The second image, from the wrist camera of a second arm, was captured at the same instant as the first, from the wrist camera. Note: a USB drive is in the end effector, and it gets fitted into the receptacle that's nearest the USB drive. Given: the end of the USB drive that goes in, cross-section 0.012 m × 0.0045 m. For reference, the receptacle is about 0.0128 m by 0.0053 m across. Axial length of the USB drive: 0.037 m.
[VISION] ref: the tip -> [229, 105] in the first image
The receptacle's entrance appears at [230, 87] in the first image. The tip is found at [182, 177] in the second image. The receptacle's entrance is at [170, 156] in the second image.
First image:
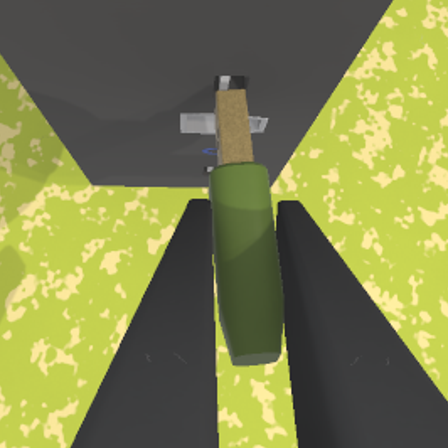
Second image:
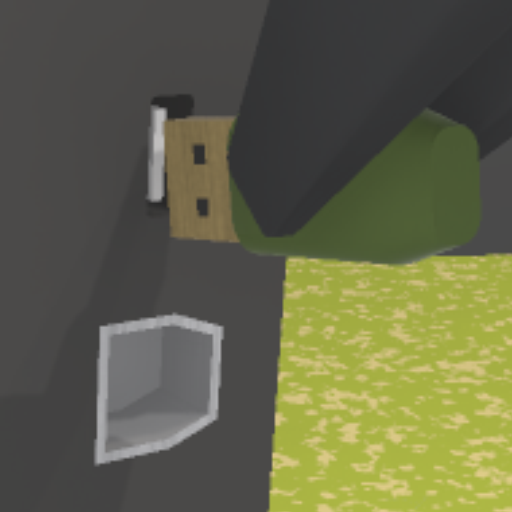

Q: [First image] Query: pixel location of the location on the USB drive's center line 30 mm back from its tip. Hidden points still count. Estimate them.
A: [250, 303]
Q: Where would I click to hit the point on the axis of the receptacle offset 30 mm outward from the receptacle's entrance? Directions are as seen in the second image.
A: [355, 224]
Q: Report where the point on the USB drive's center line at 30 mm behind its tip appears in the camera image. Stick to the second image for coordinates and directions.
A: [395, 184]
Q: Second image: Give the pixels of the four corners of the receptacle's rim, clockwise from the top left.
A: [151, 96], [194, 93], [188, 213], [146, 218]
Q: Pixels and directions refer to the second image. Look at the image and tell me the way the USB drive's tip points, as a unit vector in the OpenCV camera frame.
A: [-0.66, -0.11, 0.74]
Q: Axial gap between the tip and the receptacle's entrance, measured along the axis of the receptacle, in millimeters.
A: 2.5 mm
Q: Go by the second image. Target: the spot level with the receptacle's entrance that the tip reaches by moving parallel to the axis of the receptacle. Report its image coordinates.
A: [168, 172]
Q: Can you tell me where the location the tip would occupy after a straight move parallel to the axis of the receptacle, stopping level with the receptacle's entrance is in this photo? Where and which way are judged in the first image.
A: [229, 90]
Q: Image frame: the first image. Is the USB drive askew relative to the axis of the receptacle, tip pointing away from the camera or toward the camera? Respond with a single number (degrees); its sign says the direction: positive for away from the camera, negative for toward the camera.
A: 10
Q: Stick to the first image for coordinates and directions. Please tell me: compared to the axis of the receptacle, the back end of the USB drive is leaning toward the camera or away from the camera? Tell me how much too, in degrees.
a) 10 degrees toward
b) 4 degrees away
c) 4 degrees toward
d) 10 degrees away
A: a
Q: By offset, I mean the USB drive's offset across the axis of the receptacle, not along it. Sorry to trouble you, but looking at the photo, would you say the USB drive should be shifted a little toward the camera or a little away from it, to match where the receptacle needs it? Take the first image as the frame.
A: toward
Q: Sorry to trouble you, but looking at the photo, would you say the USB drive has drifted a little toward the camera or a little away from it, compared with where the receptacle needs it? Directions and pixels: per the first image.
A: away
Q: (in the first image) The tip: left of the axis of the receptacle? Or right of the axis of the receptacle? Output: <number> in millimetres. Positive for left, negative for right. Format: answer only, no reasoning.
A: 0.2
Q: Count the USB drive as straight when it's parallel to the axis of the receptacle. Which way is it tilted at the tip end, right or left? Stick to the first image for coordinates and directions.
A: left
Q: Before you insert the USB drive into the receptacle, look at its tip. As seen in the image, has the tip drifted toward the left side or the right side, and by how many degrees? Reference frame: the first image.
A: The left side, 6 degrees
